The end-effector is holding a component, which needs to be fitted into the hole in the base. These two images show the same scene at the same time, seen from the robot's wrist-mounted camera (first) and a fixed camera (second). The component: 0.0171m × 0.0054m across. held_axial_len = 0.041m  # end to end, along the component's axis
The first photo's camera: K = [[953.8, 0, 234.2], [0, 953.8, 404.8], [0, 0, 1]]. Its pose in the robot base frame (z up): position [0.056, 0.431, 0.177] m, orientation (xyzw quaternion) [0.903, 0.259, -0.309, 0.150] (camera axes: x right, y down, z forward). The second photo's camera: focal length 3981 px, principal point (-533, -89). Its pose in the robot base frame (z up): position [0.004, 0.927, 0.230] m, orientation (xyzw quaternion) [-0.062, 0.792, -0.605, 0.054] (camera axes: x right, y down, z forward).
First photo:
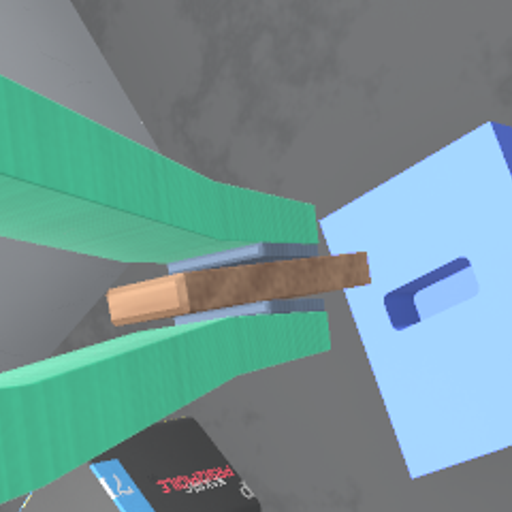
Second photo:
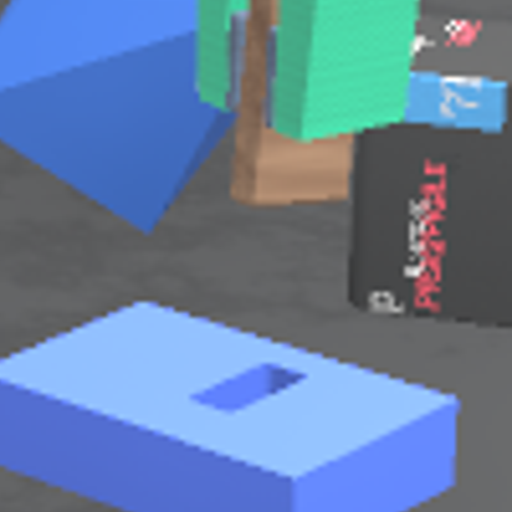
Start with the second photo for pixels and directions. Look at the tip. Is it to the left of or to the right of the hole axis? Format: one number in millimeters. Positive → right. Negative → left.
4.3
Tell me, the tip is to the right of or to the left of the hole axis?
right
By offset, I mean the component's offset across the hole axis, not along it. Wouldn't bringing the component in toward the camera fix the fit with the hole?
No
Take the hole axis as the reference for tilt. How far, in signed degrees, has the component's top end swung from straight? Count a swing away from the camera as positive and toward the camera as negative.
+7.3°
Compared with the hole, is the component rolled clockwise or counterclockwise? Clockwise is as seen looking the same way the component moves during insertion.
clockwise
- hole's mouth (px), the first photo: (429, 294)
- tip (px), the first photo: (332, 274)
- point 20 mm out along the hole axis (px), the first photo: (374, 297)
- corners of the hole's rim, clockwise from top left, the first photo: (381, 296), (466, 253), (481, 293), (394, 333)
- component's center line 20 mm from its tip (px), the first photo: (248, 286)
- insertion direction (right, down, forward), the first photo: [0.64, -0.11, 0.76]
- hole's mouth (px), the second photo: (248, 387)
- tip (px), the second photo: (288, 202)
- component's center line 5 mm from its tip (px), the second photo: (291, 167)
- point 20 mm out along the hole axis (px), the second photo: (254, 256)
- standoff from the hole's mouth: 29.0 mm
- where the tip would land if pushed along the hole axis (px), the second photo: (279, 394)
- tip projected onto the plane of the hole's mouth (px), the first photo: (417, 274)
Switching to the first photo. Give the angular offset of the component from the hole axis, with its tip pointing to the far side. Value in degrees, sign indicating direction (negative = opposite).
-6.2
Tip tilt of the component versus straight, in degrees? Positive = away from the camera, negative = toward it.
-6.2°
